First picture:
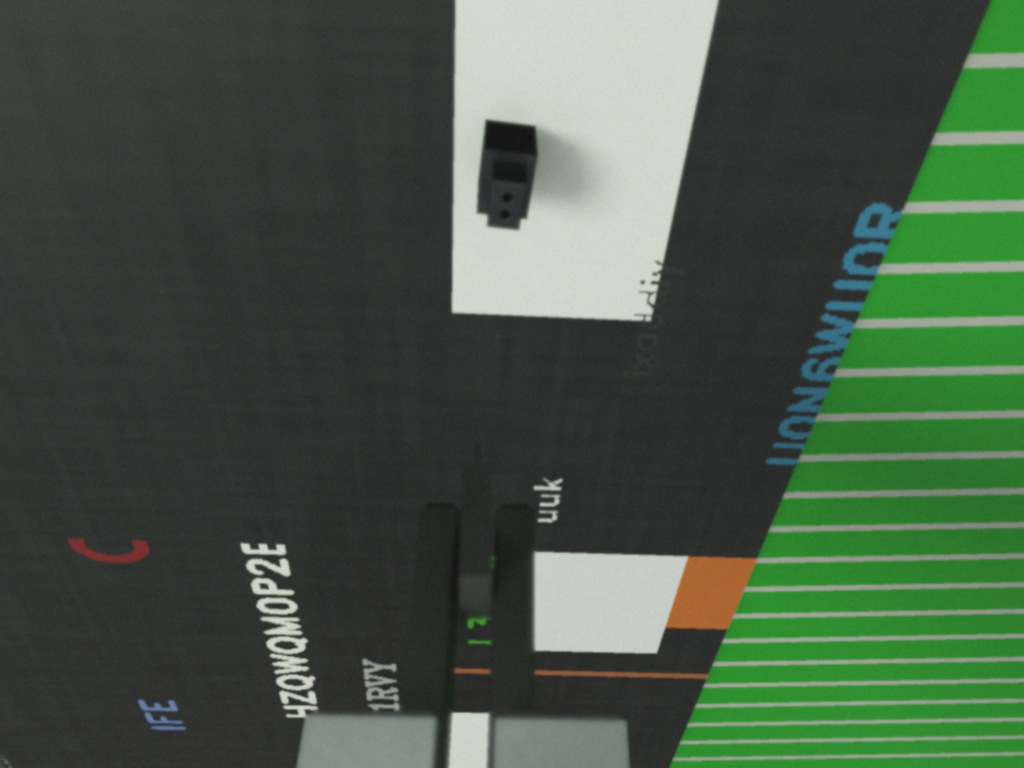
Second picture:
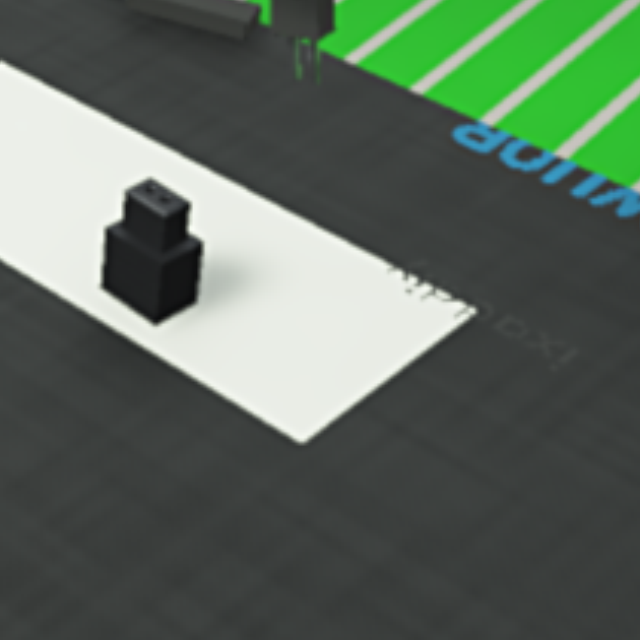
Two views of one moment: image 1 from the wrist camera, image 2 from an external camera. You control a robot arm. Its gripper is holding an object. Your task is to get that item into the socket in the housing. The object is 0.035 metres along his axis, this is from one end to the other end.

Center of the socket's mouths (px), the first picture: (506, 207)
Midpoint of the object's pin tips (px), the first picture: (476, 453)
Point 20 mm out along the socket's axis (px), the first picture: (506, 265)
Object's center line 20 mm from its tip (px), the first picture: (476, 527)
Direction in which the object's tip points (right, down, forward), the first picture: [-0.04, -0.49, 0.87]
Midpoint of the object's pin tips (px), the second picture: (305, 80)
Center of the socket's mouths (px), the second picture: (157, 194)
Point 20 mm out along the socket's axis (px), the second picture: (167, 95)
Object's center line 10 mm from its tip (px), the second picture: (302, 17)
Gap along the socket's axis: 37.3 mm
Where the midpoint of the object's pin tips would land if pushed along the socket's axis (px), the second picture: (276, 277)
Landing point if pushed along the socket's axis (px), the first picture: (481, 325)

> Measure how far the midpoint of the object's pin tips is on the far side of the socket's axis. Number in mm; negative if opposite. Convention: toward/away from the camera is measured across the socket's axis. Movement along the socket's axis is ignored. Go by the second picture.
-19.1

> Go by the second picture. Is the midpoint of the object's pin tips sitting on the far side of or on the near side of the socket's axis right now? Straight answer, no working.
Near side

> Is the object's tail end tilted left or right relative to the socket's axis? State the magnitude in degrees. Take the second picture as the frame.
Left, 9°

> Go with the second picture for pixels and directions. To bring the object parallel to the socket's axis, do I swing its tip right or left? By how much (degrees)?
Left, 9°

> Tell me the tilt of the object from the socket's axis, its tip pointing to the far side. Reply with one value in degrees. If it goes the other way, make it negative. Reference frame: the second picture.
-8

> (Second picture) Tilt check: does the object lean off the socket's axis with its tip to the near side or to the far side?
Near side

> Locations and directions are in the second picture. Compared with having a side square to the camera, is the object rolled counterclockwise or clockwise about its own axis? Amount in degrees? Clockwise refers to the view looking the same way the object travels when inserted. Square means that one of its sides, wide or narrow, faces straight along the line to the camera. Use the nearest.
Can't tell exactly from this view: probably between 61° clockwise and 20° clockwise. I'd look again from closer, or from another side.

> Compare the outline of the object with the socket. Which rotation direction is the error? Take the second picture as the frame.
Counterclockwise

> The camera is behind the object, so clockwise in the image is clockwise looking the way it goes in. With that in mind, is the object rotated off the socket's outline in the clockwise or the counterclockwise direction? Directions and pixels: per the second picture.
It's rotated off in the counterclockwise direction.
